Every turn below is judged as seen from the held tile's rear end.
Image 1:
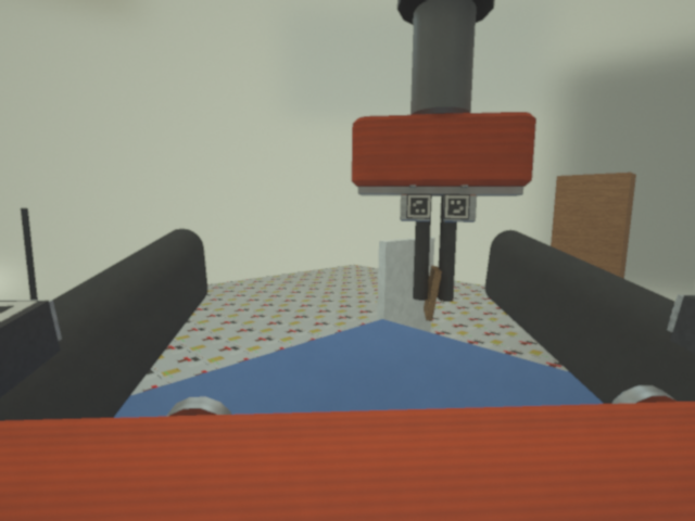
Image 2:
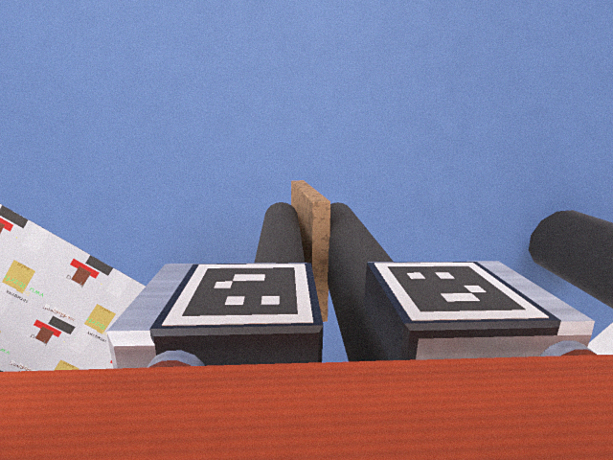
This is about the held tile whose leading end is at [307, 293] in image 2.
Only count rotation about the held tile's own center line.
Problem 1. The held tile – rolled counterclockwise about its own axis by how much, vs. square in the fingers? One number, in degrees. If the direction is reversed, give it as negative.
8
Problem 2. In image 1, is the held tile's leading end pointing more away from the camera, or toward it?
toward
